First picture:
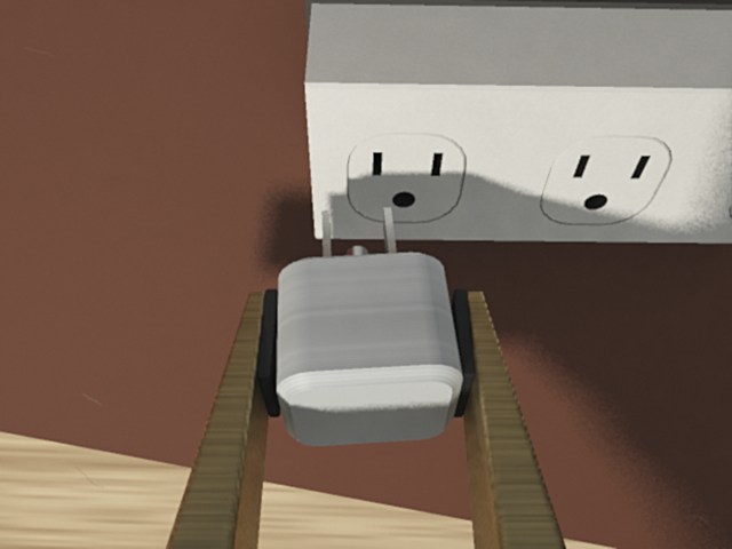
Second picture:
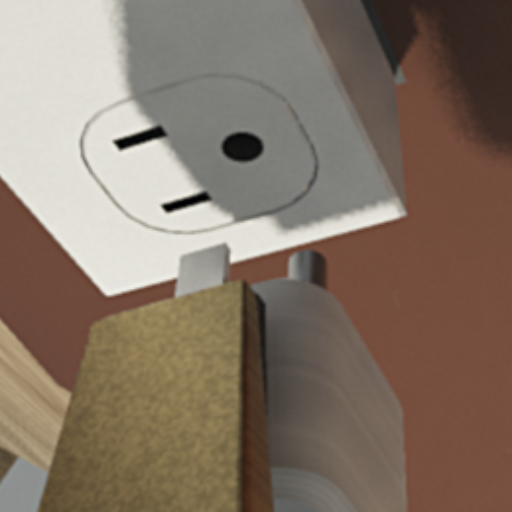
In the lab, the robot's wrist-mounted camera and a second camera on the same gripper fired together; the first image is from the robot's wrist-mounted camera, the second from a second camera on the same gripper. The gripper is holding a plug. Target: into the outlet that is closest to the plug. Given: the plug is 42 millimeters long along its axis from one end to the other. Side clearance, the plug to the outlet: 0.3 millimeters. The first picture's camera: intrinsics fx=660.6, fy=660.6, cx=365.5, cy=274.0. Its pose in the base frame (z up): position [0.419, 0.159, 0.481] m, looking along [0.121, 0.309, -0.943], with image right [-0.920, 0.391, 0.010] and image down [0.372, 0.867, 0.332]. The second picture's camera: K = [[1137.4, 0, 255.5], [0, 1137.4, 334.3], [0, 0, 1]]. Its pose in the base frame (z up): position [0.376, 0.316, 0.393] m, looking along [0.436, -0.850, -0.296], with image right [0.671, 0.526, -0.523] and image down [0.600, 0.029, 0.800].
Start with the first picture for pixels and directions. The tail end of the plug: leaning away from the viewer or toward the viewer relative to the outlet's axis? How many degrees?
0.1° toward
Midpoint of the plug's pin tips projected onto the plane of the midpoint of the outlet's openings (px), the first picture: [357, 194]
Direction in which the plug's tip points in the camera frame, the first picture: [-0.07, -0.80, 0.60]
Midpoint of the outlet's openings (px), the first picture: [405, 181]
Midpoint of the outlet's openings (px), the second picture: [199, 160]
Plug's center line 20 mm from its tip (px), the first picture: [362, 311]
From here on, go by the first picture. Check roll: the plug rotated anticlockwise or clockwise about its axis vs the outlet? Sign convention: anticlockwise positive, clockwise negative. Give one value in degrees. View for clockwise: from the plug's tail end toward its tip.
1.0
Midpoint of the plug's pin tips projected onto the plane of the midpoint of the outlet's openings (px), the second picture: [265, 203]
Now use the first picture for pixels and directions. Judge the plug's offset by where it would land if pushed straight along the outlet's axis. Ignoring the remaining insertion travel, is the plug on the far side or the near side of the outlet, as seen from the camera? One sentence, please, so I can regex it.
It is on the far side.
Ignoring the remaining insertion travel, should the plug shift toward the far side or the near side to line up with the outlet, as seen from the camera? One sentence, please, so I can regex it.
It should shift toward the near side.
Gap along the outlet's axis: 11.5 mm
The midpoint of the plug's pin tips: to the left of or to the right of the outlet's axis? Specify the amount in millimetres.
10.8 mm left
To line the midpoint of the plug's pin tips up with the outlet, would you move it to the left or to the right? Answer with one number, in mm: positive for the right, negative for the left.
10.8
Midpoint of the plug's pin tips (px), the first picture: [356, 234]
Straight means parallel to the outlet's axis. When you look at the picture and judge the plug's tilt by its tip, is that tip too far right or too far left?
The tip is too far left.
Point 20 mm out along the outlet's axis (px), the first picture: [409, 252]
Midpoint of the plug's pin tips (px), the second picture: [264, 272]
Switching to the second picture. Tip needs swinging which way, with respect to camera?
Toward the camera.
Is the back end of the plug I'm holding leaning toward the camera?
Yes.
